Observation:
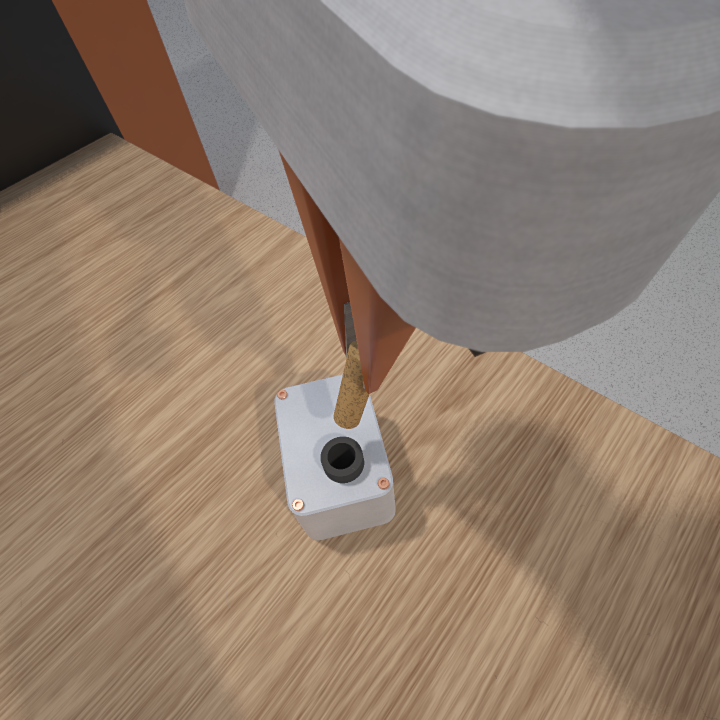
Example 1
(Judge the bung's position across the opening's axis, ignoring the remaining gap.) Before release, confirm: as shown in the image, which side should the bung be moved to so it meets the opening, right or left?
Left

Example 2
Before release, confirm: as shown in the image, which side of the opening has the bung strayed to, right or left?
Right

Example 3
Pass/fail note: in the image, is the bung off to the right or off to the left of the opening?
Off to the right

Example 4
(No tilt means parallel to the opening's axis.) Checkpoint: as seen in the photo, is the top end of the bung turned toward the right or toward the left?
right

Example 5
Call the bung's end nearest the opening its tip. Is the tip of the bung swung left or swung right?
It's swung left.

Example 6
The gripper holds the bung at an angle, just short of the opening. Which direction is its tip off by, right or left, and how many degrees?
Left, 19 degrees

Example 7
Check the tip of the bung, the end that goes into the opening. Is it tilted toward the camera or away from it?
Toward the camera

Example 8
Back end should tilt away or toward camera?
toward

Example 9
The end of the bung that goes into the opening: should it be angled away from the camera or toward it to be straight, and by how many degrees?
Away from the camera, 7°

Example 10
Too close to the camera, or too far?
Too far.

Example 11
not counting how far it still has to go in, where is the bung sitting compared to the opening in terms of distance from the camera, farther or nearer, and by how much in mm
farther, 9 mm

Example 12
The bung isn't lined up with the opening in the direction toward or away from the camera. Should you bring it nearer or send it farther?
Nearer
